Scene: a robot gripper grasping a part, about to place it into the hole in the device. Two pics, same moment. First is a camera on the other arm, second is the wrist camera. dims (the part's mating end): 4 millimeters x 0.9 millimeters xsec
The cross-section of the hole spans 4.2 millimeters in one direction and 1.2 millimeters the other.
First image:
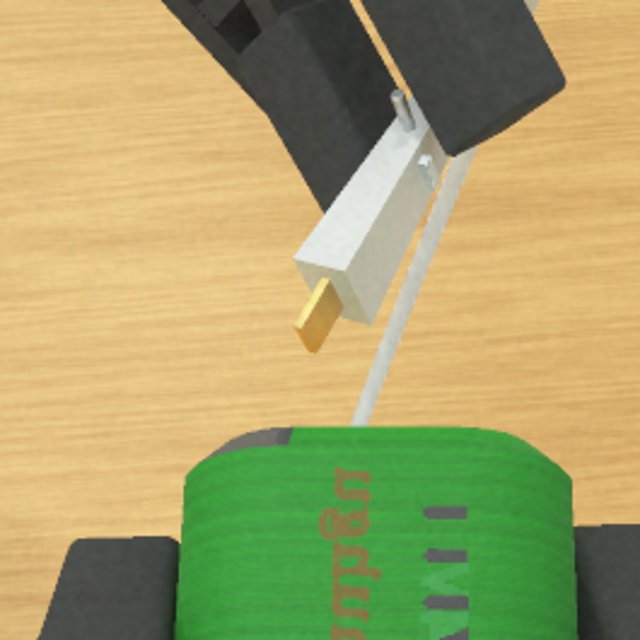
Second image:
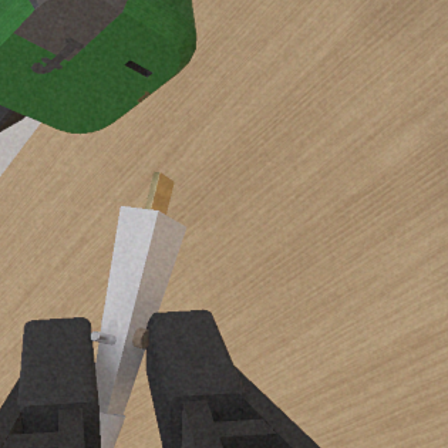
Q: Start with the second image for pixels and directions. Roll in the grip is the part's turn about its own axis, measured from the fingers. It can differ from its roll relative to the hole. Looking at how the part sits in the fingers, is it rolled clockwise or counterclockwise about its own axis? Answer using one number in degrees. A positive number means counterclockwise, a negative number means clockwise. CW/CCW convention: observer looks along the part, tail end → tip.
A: 35

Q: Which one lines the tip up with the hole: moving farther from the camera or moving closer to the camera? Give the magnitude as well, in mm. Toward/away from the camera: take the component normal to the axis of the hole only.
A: 0 mm

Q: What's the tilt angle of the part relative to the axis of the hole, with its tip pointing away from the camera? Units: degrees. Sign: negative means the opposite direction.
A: -18

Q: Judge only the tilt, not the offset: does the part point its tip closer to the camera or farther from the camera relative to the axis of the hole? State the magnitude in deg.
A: 18 degrees closer

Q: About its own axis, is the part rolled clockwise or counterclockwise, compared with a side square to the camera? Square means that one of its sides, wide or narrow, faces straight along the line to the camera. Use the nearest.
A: counterclockwise

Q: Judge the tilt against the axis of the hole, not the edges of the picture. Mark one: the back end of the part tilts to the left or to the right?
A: left

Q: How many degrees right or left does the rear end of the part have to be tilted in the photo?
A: 20° right.

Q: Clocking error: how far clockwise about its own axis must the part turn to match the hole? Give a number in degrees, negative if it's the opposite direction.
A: -18
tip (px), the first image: (304, 340)
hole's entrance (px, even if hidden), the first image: (311, 513)
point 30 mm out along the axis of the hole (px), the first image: (320, 193)
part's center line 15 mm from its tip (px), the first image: (385, 203)
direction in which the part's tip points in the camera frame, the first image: [-0.48, 0.85, -0.22]
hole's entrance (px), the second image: (138, 68)
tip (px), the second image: (164, 176)
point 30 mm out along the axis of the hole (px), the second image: (160, 278)
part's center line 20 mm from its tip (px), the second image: (125, 333)
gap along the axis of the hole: 16 mm
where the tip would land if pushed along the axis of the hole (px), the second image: (152, 68)
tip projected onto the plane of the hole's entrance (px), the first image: (299, 519)

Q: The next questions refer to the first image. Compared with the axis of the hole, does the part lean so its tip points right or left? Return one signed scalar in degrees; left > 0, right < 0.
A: 27

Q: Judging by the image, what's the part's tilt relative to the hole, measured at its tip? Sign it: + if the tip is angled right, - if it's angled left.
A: -27°
